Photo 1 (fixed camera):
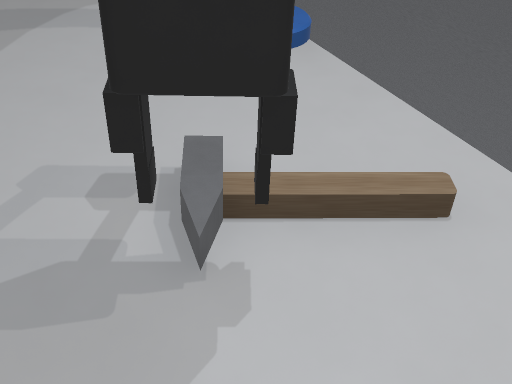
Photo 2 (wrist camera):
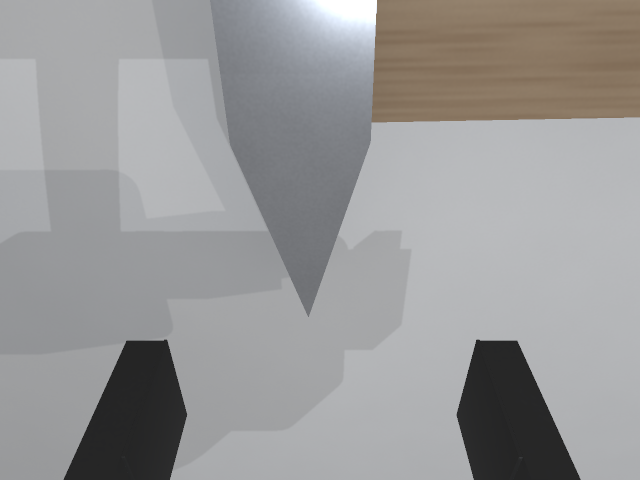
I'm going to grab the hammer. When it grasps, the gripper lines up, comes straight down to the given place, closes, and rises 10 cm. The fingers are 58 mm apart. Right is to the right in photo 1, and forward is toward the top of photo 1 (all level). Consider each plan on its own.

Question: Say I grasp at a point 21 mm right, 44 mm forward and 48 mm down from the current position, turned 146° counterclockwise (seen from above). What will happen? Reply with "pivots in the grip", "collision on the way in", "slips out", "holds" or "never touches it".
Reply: collision on the way in

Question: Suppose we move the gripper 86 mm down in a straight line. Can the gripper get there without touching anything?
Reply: No

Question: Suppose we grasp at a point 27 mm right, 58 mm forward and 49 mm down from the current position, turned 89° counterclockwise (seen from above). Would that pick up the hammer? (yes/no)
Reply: yes

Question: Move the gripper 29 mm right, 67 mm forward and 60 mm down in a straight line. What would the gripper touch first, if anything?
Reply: The hammer

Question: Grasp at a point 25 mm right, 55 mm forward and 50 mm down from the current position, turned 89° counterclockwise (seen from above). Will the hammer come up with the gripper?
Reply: Yes

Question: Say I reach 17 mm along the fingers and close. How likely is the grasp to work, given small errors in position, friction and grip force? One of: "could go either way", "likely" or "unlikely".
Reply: unlikely

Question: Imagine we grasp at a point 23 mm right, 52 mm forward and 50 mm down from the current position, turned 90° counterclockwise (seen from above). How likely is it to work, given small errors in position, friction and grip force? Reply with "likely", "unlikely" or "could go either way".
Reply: likely

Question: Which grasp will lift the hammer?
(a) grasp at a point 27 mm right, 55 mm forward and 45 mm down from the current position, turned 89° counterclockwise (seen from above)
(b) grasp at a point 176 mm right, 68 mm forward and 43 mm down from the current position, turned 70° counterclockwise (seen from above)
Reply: (a)

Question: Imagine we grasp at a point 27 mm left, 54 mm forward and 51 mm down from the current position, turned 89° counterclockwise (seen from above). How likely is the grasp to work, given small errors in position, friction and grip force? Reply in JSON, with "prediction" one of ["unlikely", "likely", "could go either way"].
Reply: {"prediction": "unlikely"}

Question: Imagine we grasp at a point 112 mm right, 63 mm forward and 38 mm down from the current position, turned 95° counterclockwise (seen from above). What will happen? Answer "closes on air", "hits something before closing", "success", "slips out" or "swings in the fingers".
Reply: swings in the fingers
